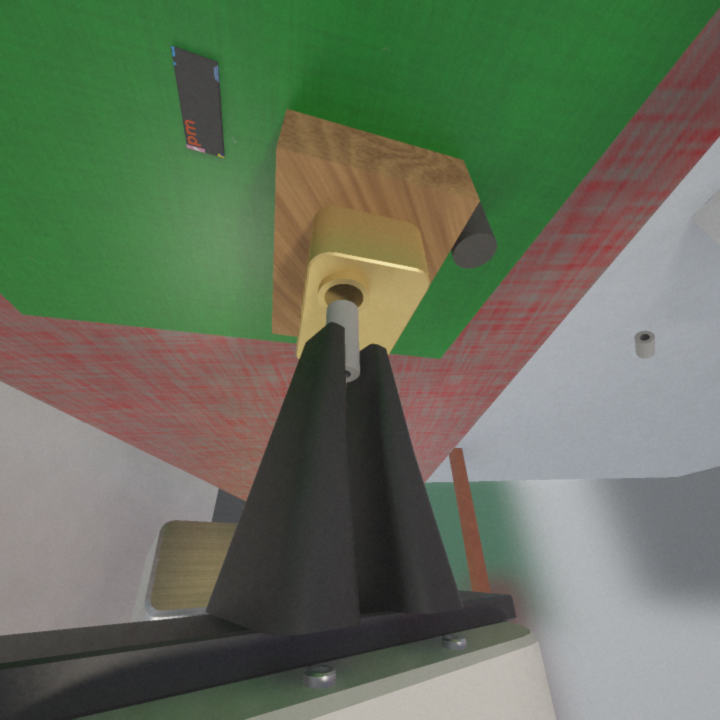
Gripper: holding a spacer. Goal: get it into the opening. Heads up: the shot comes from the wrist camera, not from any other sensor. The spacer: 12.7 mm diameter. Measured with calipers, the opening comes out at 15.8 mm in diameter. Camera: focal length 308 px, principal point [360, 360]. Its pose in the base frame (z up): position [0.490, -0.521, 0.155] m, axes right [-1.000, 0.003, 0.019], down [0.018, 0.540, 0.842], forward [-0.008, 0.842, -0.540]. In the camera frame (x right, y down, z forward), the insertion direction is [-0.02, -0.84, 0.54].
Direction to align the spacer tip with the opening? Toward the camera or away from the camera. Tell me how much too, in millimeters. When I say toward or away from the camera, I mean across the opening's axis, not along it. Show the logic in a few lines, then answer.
Tip at [342, 311], opening at [344, 298]
Gap along the axis ≈ 5.5 mm
Pushed straight in, it lands at [342, 300]
Its miss has a component of 2.5 px away from the camera
Scale that way ≈ 1.75 px/mm
Offset = 2.5 / 1.75 = 1.4 mm
Answer: toward, 1.4 mm

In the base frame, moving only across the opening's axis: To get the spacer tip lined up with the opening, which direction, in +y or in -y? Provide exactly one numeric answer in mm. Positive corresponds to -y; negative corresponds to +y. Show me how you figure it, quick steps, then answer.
Move right ≈ 0.5 mm, along [-1.00, 0.06, 0.00]
Move away from the camera ≈ -1.5 mm, along [0.06, 1.00, 0.00]
y: 0.5 × 0.06 + -1.5 × 1.0 = -1.5 mm
Answer: 1.5

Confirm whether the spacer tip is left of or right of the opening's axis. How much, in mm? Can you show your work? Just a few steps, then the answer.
Tip at [342, 311], opening at [344, 298]
Gap along the axis ≈ 5.5 mm
Pushed straight in, it lands at [342, 300]
Its miss has a component of 1.3 px left
Scale that way ≈ 2.48 px/mm
Offset = 1.3 / 2.48 = 0.5 mm
Answer: left, 0.5 mm

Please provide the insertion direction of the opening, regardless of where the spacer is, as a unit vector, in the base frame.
[0.00, 0.00, -1.00]

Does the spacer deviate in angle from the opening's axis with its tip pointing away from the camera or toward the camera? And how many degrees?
0°

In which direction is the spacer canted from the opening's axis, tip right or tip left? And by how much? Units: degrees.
0°

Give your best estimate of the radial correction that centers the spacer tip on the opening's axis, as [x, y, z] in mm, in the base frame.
[-0.6, -1.4, 0.0]

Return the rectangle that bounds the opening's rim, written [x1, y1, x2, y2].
[324, 283, 363, 311]

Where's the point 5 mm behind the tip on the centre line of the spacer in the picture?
[342, 321]

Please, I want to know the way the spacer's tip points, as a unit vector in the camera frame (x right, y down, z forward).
[-0.02, -0.84, 0.54]

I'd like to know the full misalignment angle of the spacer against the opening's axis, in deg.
0°
